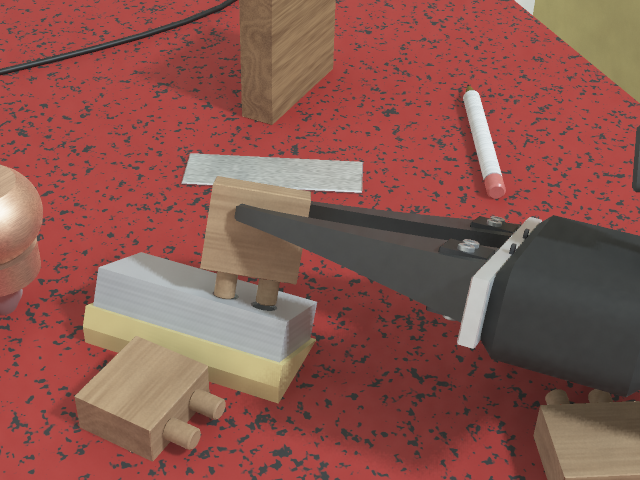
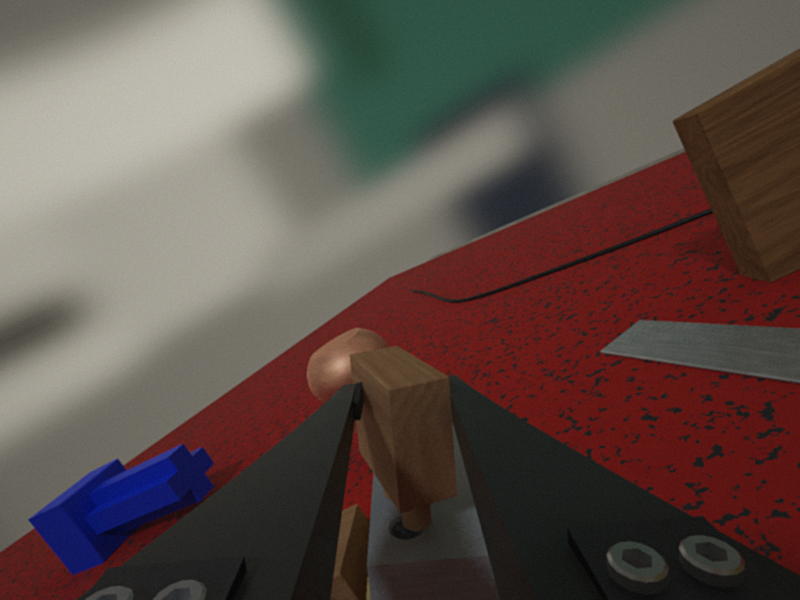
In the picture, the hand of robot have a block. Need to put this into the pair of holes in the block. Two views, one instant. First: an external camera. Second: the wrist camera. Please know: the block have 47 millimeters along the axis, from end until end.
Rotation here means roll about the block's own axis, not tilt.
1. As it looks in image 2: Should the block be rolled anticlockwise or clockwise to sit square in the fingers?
clockwise
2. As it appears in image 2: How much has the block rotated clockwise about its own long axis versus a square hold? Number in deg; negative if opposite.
-20
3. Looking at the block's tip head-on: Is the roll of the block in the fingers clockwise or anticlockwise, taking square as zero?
clockwise
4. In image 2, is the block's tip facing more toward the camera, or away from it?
away
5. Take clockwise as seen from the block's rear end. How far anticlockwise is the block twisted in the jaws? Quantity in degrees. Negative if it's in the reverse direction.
20
